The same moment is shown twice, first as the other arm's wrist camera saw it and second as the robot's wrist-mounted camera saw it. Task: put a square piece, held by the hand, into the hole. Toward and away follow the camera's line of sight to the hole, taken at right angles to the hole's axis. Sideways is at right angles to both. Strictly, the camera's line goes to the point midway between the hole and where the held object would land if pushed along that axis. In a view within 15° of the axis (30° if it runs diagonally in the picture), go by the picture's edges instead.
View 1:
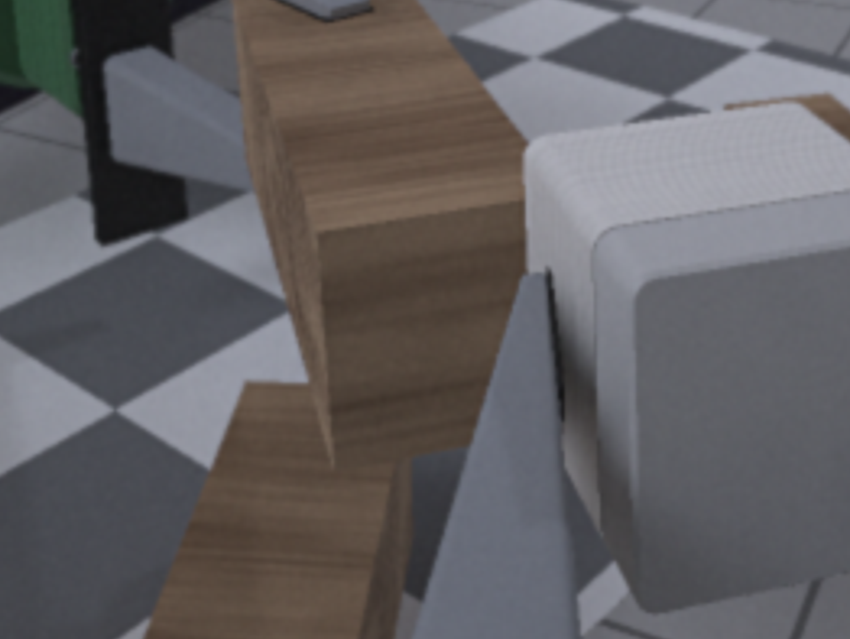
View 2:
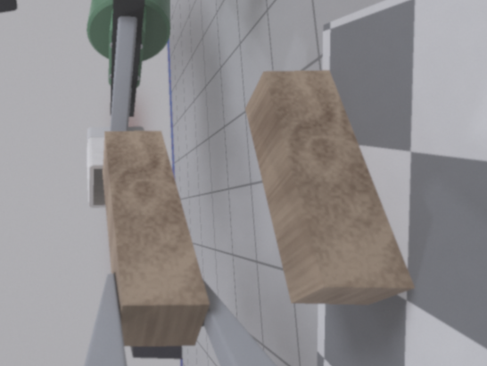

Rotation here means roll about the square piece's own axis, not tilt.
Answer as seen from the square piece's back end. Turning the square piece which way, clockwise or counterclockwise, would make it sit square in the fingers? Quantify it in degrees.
0°
